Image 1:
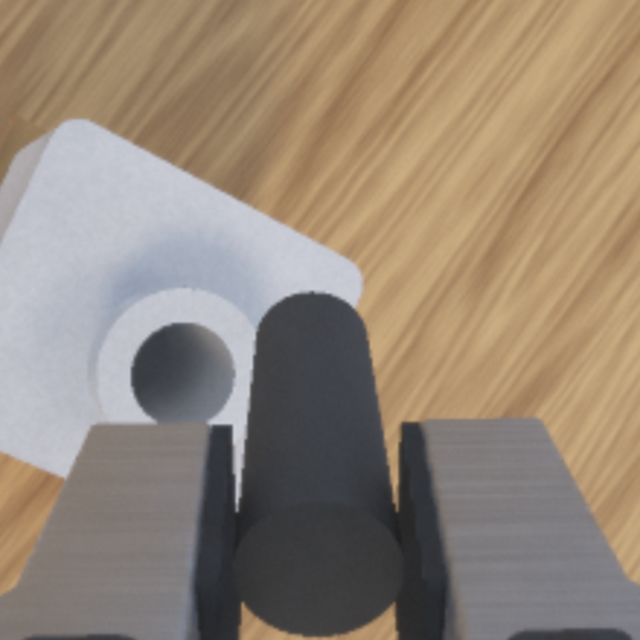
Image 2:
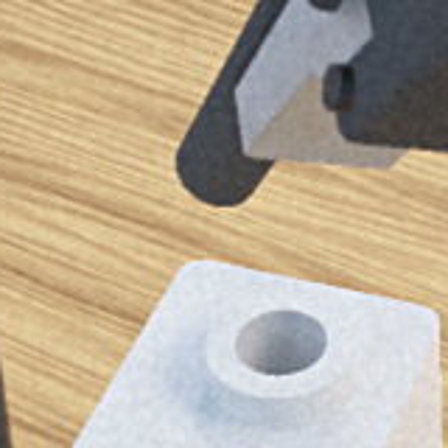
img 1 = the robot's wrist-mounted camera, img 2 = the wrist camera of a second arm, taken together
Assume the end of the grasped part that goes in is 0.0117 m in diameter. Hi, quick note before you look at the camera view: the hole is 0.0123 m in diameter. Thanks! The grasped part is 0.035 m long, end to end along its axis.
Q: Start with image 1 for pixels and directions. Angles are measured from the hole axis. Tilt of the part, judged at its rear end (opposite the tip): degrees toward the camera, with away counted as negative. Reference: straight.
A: 9.4°

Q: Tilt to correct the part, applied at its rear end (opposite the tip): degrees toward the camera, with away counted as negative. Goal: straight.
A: -9.4°

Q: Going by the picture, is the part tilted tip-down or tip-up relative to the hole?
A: tip-up

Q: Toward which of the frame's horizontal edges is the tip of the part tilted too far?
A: Toward the top edge

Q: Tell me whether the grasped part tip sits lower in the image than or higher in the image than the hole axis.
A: Higher

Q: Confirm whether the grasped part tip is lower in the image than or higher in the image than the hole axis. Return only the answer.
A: Higher

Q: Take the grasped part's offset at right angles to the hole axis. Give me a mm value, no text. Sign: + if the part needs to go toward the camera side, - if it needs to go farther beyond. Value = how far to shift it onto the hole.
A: 4.4

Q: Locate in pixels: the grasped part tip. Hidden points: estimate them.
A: [311, 342]

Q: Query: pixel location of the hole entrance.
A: [183, 375]

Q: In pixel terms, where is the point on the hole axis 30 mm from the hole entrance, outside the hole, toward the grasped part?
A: [260, 411]

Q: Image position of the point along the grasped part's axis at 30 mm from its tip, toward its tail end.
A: [317, 530]

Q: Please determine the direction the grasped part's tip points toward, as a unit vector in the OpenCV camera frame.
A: [0.00, -0.52, 0.86]

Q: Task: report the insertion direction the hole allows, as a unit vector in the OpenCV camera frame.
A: [-0.32, -0.13, 0.94]

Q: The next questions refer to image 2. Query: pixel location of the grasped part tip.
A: [216, 170]

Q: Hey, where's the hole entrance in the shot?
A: [281, 342]

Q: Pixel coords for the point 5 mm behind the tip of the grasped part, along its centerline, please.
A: [229, 148]

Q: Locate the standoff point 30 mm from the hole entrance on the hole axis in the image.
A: [263, 167]

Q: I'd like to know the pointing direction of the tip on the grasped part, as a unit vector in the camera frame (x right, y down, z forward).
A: [-0.39, 0.47, 0.79]

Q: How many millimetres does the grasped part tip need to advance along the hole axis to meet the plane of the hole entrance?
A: 24.8 mm

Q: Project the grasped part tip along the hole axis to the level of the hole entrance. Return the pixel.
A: [234, 311]

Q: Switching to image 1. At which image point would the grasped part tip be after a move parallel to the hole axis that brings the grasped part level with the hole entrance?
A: [240, 324]

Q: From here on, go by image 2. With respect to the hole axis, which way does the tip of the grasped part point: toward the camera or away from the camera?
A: Away

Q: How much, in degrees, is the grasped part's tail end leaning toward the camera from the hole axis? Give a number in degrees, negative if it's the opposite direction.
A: 18.6
